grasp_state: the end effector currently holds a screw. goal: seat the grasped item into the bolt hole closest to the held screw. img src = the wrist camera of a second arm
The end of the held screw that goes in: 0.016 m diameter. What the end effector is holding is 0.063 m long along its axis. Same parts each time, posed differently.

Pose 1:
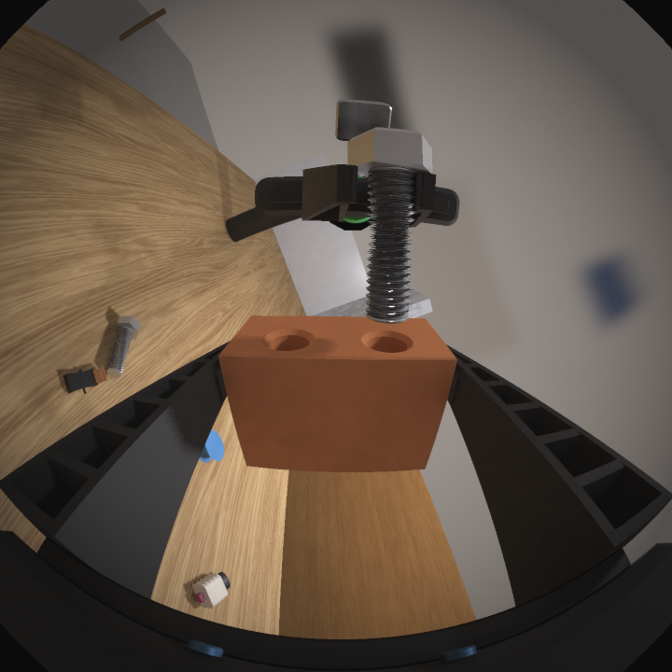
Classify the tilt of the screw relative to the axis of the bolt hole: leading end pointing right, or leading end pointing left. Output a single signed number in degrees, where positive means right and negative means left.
1.2
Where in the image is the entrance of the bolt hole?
x=387, y=340
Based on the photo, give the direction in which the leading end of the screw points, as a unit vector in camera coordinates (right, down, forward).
[0.00, 0.93, 0.36]

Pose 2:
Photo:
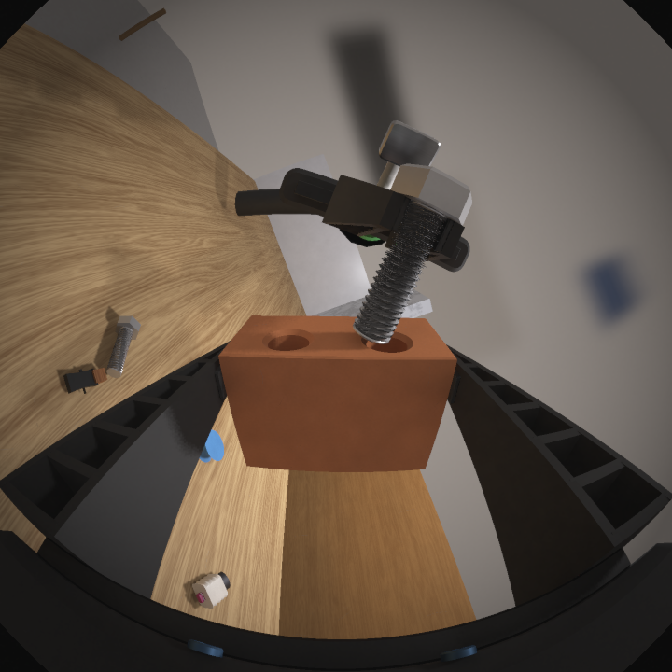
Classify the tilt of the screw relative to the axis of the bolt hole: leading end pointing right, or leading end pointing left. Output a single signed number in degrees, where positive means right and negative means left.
-20.2
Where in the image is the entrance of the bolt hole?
x=387, y=340
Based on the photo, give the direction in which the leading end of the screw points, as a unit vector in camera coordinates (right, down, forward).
[-0.36, 0.84, 0.41]

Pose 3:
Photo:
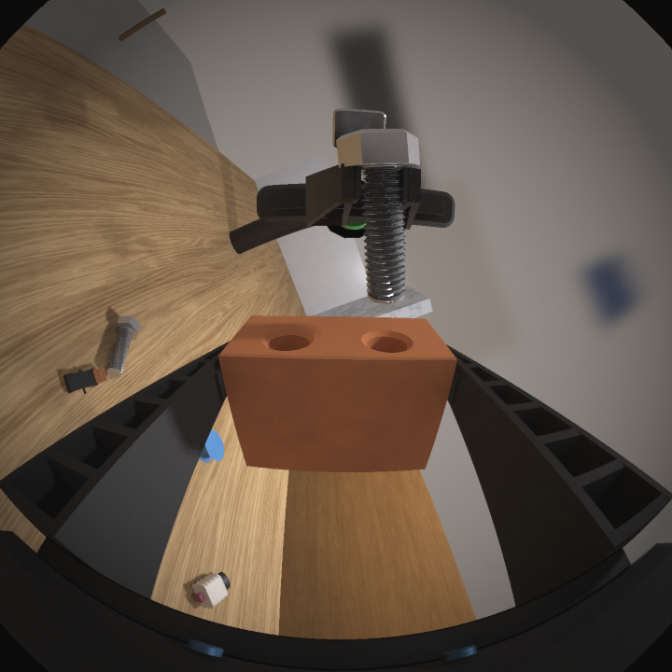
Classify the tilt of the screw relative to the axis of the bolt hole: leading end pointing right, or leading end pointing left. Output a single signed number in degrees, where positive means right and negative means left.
4.5
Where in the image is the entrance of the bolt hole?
x=387, y=340
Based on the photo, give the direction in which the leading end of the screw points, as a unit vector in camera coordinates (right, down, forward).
[0.10, 0.84, 0.53]

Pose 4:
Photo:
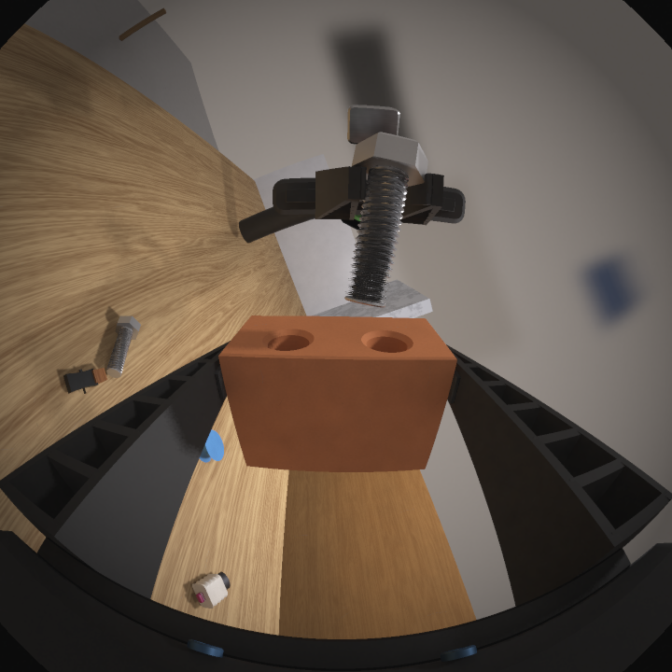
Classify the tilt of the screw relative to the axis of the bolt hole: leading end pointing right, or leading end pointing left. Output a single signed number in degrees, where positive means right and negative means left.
-7.9
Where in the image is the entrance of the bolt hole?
x=387, y=340
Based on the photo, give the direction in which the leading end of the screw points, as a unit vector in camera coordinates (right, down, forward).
[-0.18, 0.96, 0.20]

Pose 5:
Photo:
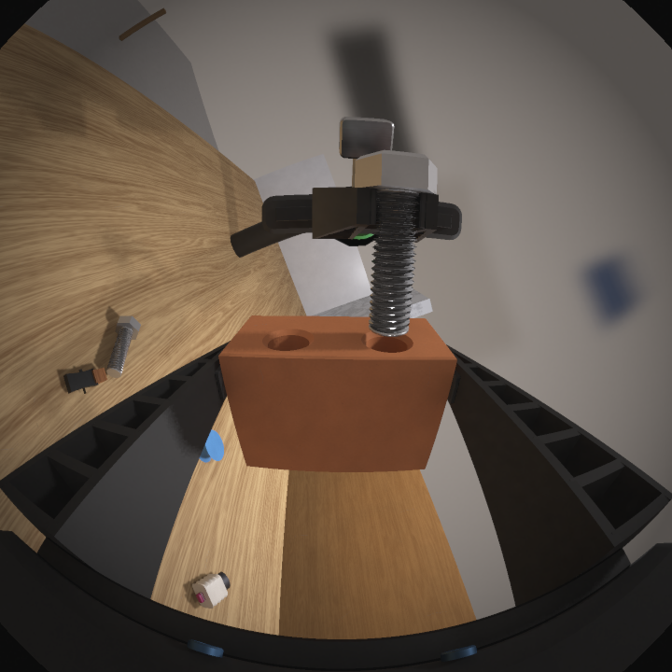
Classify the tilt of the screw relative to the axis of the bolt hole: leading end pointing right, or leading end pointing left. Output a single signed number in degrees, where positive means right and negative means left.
0.0
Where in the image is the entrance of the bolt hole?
x=387, y=340
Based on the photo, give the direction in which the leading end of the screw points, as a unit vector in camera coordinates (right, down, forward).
[-0.01, 0.91, 0.41]
